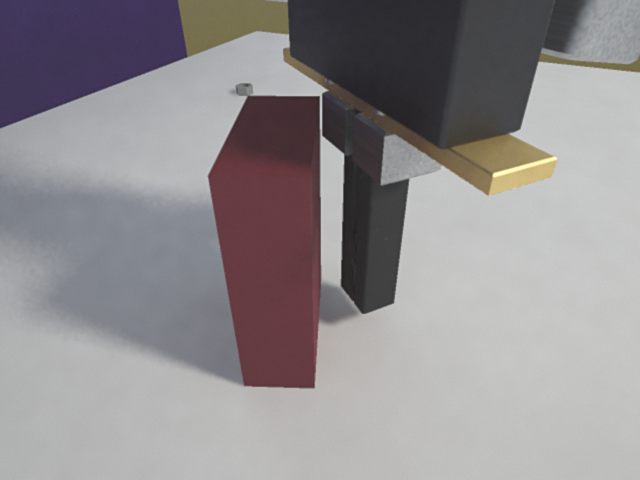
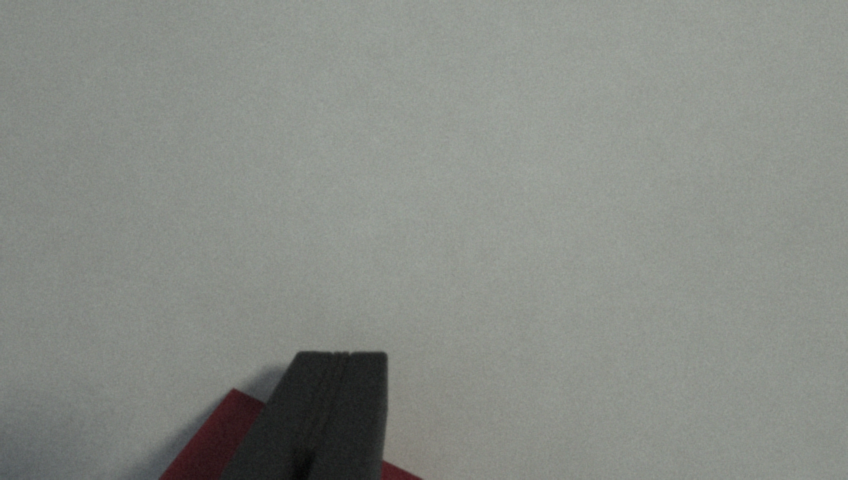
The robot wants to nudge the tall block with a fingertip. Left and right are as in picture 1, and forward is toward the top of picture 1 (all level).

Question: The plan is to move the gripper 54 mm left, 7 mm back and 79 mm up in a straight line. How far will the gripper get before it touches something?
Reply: About 3 mm
